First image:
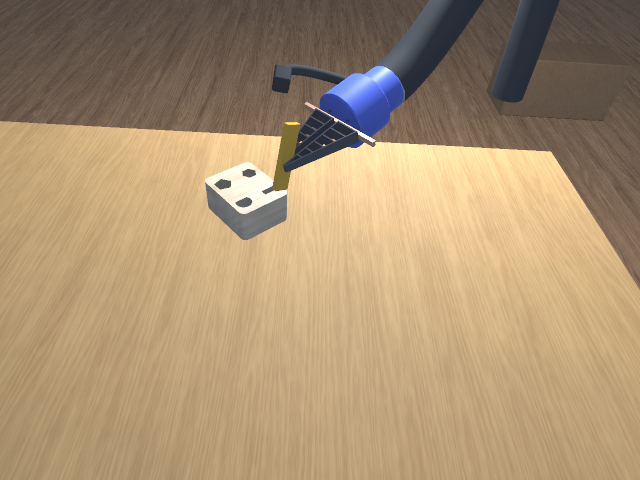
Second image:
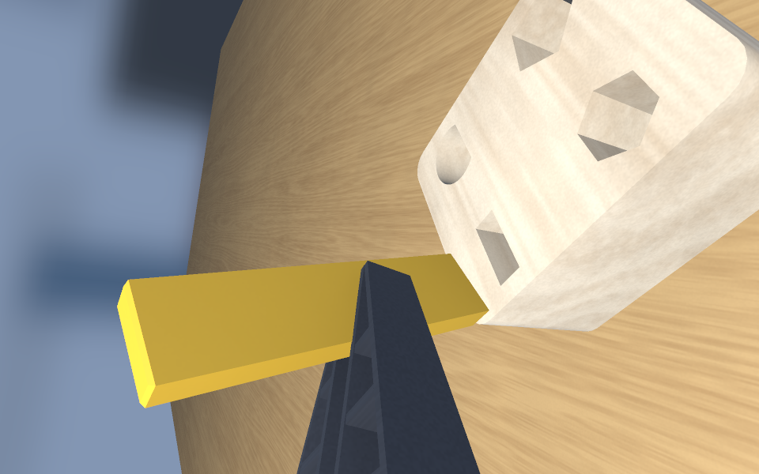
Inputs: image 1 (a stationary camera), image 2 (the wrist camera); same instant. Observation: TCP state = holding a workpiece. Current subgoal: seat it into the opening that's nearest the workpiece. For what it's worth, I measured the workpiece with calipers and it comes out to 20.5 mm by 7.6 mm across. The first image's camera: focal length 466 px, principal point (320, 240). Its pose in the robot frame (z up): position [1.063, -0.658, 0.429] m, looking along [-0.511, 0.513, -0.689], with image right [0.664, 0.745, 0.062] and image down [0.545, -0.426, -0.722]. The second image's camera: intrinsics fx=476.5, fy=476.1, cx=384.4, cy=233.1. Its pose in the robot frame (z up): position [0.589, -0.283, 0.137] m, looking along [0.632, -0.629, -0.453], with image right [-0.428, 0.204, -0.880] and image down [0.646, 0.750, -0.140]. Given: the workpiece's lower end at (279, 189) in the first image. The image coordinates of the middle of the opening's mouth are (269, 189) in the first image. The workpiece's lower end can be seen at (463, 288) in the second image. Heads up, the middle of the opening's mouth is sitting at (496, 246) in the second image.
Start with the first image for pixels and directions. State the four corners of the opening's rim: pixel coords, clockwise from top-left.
(261, 191), (274, 185), (278, 188), (265, 194)
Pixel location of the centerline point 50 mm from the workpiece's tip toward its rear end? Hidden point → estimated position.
(286, 153)
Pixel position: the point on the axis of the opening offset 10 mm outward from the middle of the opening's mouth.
(269, 183)
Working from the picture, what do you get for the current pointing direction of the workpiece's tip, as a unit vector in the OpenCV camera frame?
[-0.21, 0.86, 0.46]
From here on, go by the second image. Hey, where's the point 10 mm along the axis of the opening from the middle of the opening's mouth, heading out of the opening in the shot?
(468, 242)
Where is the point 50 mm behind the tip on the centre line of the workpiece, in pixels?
(323, 311)
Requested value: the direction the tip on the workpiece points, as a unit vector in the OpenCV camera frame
[0.74, -0.02, 0.68]
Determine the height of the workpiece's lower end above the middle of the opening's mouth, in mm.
5.7 mm
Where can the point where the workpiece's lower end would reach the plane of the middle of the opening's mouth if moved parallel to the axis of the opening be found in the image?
(478, 290)
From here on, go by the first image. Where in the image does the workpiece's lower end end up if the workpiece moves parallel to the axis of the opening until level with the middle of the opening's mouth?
(279, 192)
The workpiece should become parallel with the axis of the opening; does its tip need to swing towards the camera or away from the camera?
away
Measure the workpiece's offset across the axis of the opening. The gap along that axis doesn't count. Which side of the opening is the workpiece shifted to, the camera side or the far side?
The camera side, 6.4 mm.
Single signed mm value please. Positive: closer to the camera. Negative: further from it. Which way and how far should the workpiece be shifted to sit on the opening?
-6.4
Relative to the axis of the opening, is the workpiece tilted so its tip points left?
yes
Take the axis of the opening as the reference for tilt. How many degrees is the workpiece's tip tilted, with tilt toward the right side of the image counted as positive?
-10°
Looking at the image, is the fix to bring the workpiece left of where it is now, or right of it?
The fix is to bring it left.
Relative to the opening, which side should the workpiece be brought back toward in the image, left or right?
Left
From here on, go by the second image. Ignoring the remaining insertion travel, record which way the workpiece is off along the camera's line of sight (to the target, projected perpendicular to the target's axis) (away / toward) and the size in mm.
Away, 5.4 mm
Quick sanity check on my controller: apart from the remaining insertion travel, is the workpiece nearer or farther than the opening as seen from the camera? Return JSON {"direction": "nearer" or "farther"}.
{"direction": "farther"}
